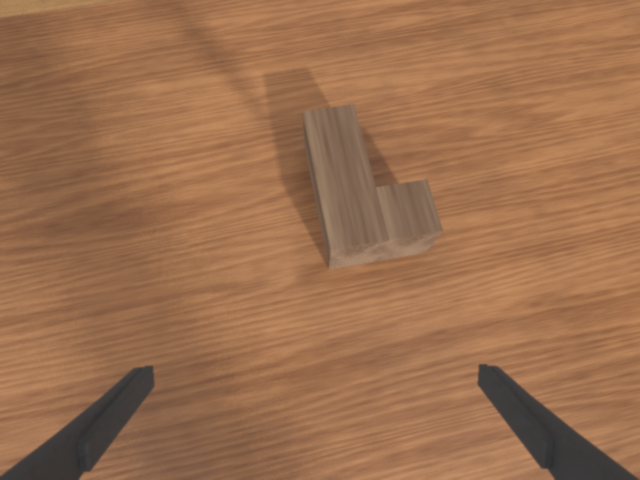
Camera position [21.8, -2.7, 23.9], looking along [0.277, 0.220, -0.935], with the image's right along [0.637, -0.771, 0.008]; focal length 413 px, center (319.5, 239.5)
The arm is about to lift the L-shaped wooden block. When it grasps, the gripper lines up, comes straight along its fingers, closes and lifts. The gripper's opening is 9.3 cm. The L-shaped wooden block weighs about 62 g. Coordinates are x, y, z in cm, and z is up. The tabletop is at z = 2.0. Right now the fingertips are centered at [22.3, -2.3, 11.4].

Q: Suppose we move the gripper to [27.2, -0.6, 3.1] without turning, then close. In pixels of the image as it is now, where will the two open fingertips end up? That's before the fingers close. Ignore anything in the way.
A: [262, 284] and [441, 283]

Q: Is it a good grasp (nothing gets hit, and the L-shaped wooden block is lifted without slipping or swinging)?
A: No
